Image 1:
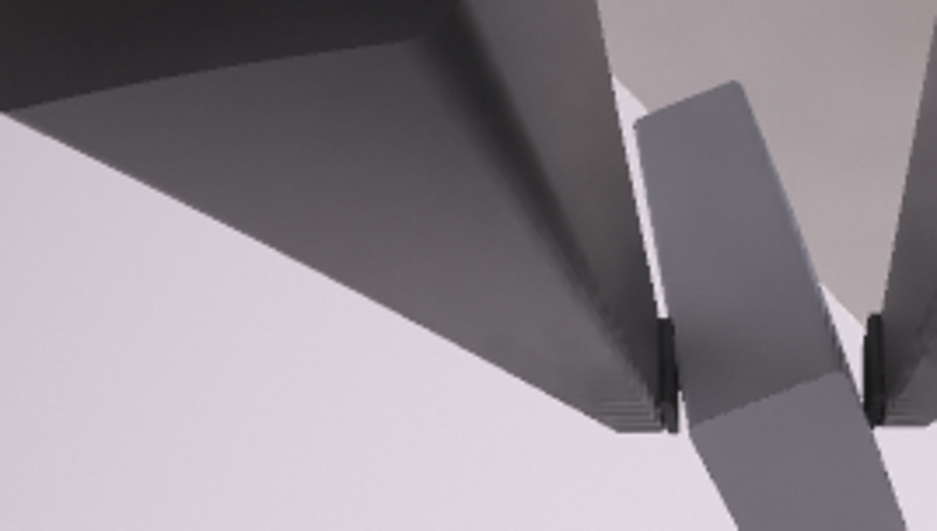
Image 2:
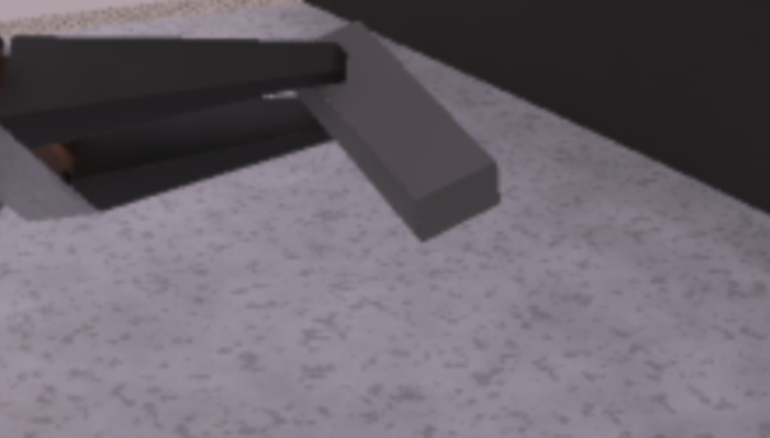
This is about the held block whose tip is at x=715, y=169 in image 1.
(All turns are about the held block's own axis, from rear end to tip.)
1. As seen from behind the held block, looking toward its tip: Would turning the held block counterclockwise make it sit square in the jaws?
no
